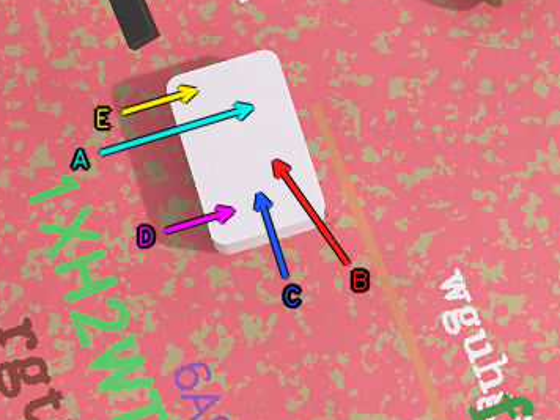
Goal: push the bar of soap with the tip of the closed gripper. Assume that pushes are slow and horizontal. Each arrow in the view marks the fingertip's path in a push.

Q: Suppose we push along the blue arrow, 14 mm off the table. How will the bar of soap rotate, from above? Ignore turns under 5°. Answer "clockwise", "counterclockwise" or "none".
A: none
